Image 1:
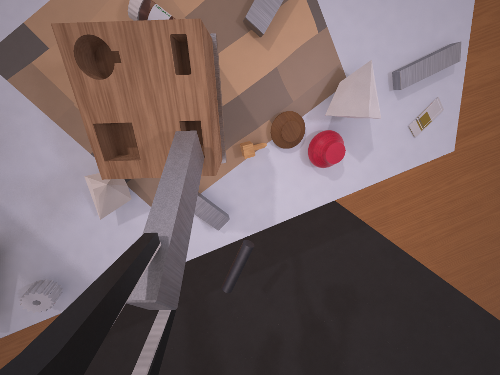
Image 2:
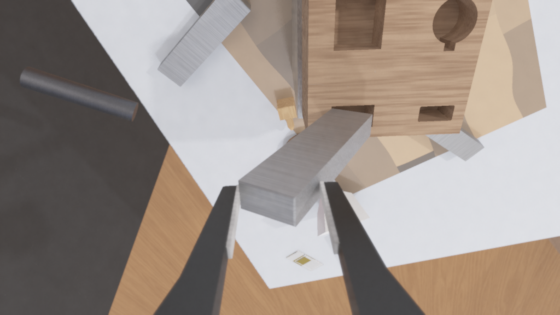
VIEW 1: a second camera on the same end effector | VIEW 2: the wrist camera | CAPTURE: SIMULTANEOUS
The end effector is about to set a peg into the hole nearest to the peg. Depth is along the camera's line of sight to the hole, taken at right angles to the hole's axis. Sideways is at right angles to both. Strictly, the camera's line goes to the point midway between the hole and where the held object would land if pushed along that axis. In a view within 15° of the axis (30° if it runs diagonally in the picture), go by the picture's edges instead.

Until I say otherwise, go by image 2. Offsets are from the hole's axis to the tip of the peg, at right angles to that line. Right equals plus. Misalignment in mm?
-1.8 mm
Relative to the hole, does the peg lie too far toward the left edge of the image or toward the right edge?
It lies too far toward the left edge.
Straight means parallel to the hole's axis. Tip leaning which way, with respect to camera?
Away from the camera.
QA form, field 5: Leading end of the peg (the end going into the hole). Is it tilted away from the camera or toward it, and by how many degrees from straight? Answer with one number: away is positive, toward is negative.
18.4°
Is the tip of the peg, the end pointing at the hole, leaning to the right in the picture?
Yes
